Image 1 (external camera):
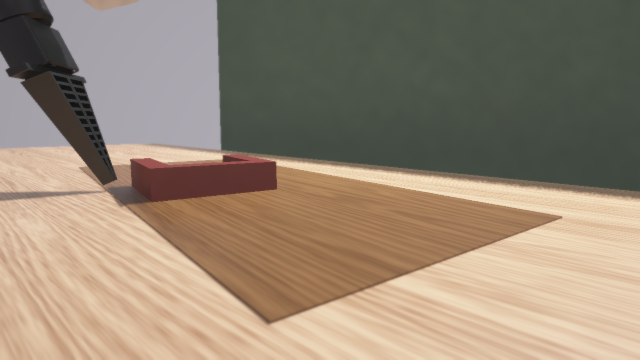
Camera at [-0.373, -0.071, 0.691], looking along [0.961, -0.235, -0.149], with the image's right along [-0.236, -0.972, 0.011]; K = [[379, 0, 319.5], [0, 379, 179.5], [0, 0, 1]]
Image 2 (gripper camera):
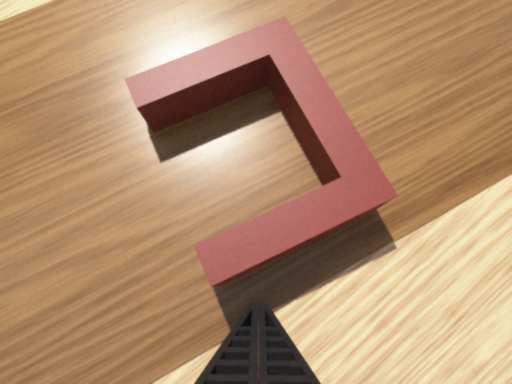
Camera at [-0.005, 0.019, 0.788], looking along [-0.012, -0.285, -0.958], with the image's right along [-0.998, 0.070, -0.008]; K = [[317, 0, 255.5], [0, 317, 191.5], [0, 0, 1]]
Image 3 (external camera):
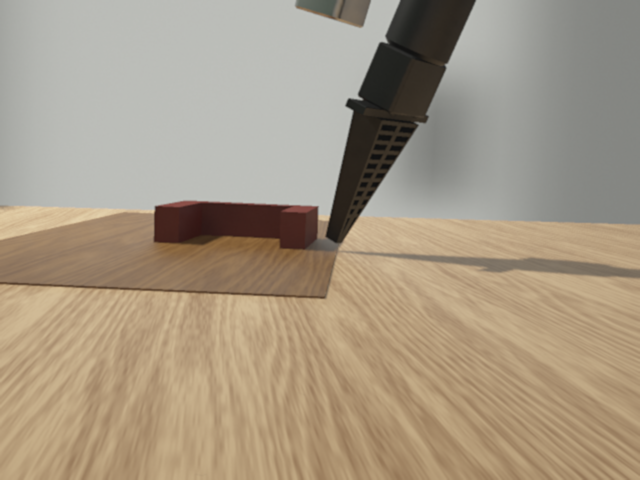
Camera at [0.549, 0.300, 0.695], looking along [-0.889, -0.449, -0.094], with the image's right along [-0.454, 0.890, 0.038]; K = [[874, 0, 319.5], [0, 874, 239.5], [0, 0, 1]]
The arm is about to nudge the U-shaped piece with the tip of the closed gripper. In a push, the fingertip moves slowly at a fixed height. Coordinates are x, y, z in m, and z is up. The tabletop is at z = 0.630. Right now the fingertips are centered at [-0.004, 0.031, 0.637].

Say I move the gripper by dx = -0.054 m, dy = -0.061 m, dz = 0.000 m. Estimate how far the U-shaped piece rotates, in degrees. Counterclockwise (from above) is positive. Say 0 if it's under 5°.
16
